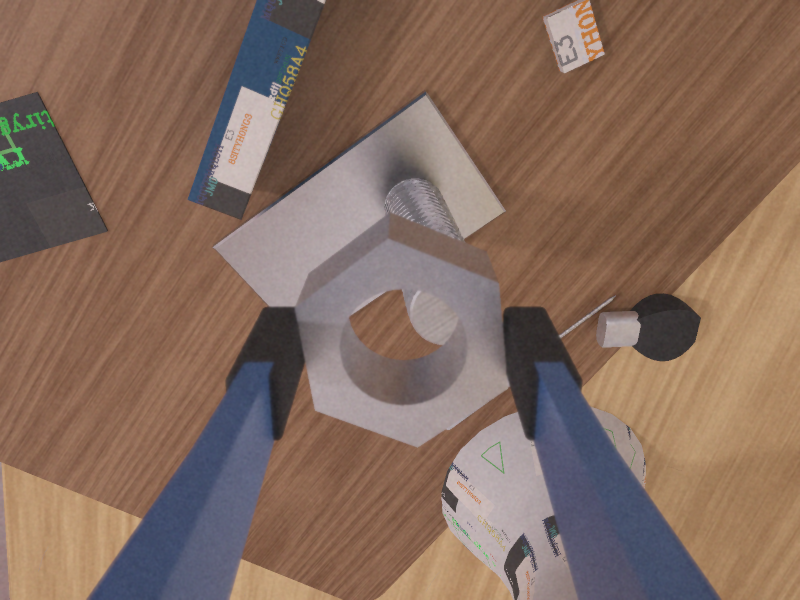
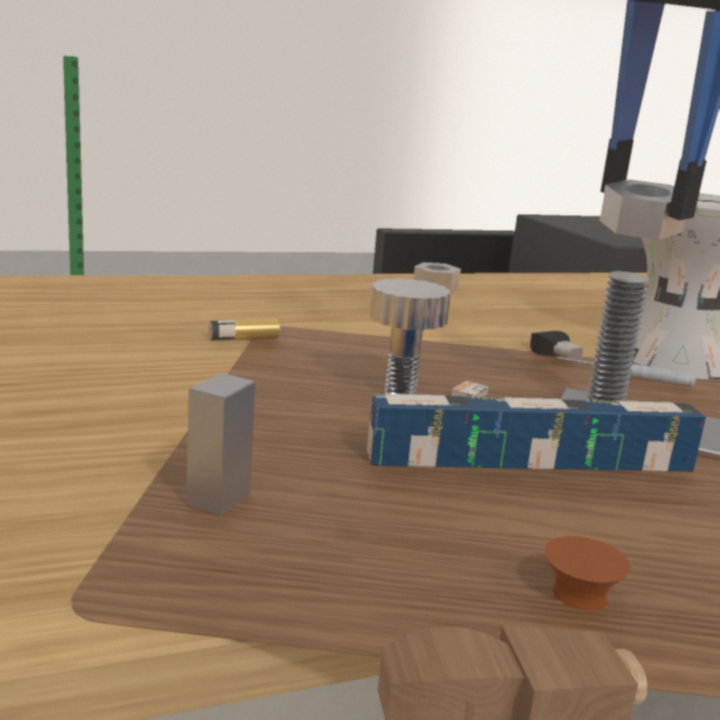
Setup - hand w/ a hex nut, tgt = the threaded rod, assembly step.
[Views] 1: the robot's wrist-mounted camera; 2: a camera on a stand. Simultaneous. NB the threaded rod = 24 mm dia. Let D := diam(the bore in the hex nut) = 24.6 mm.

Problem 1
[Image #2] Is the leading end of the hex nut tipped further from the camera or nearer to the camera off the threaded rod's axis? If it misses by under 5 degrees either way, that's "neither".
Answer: Further

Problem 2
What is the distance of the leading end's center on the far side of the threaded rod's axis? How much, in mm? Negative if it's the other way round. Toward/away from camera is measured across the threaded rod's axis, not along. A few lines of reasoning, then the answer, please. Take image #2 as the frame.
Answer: Image #2: leading end at (640, 226), threaded rod at (629, 275)
Image #1: leading end at (403, 309), threaded rod at (451, 311)
Let g be the gap along the axis, d the offset away from image #2's camera, and s the offset to the right in image #2
s ≈ 0.9 mm
In image #2 it looks 27.5 mm out along the axis: 0.98 g + 0.19 d = 27.5
In image #1 it looks -3.8 mm out along the axis: 0.51 g + 0.81 d + 0.29 s = -3.8
Solving: g = 33.1 mm, d = -25.8 mm
Answer: -25.8

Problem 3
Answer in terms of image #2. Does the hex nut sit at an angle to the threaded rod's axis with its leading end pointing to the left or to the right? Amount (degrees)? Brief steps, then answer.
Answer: Leading end at (640, 226)
20 mm back along its center line: (647, 191)
If it were straight, that would be at (647, 190)
The difference has a component of 0.4 px to the right
At about 1.93 px/mm, that's 0.4 / 1.93 = 0.2 mm
Its tail end leans asin(0.2 / 20) = 1° that way, so its leading end points to the left
Answer: Left, 1 degree

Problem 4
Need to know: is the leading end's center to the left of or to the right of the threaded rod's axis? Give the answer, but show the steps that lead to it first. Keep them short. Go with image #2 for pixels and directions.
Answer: Leading end at (640, 226), threaded rod at (629, 275)
Gap along the axis ≈ 33.0 mm
Pushed straight on, it lands at (629, 284)
Its miss has a component of 1.7 px to the right
Scale that way ≈ 1.8 px/mm
Offset = 1.7 / 1.8 = 0.9 mm
Answer: Right
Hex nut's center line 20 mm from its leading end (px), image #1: (403, 348)
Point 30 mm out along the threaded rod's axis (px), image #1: (472, 371)
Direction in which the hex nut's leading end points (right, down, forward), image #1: [0.00, -0.35, 0.94]
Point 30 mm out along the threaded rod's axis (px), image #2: (638, 225)
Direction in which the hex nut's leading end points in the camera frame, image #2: [-0.04, 0.88, 0.47]
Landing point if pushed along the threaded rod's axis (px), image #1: (389, 249)

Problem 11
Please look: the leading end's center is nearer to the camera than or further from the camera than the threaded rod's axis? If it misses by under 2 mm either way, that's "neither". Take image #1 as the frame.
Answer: Nearer
